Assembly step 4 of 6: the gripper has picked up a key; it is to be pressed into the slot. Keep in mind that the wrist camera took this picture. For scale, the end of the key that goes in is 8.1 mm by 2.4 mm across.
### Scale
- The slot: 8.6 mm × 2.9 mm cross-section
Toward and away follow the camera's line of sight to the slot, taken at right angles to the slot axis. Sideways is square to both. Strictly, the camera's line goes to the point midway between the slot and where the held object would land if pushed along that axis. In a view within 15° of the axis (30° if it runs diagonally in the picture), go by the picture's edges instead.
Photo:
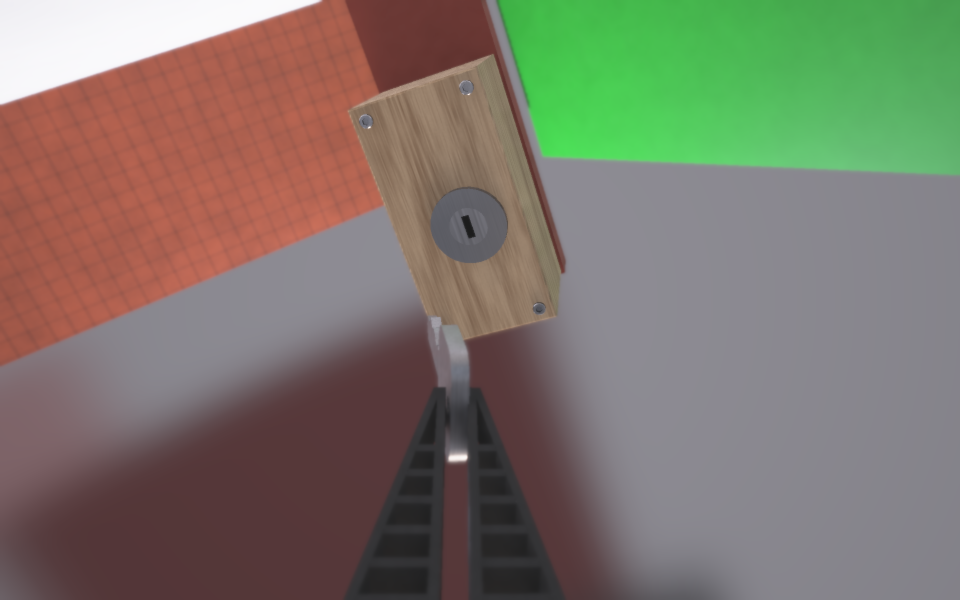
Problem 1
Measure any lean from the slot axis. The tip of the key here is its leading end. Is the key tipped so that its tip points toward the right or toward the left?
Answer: Its tip points toward the left.
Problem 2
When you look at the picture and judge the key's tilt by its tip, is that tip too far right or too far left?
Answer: The tip is too far left.
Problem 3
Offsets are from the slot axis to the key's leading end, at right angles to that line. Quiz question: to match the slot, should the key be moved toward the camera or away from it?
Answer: Away from it
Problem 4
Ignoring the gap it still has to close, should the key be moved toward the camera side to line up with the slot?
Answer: No
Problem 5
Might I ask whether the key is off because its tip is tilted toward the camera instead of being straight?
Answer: No
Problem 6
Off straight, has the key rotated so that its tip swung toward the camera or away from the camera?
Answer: Away from the camera
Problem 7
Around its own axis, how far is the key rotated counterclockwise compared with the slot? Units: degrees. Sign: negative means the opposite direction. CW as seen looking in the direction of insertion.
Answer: -21
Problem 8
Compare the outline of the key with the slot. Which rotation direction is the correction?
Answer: Counterclockwise
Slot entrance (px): (468, 226)
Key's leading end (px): (431, 319)
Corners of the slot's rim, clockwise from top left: (460, 216), (468, 214), (476, 236), (468, 238)
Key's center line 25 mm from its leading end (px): (441, 354)
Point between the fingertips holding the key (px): (456, 403)
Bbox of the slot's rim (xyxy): [460, 214, 476, 238]
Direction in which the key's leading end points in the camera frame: [-0.15, -0.29, 0.94]
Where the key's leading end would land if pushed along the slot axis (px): (475, 225)
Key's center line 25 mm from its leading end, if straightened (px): (410, 365)
